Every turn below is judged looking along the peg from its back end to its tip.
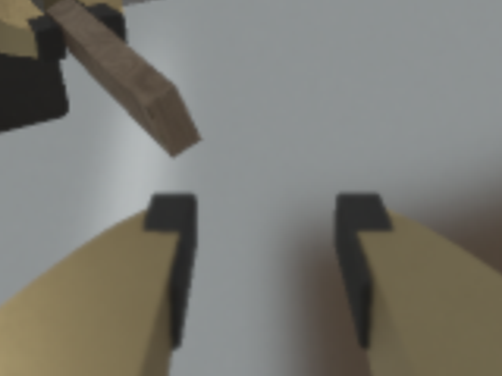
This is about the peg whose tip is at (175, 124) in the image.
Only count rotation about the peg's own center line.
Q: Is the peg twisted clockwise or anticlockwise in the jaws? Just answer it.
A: Clockwise
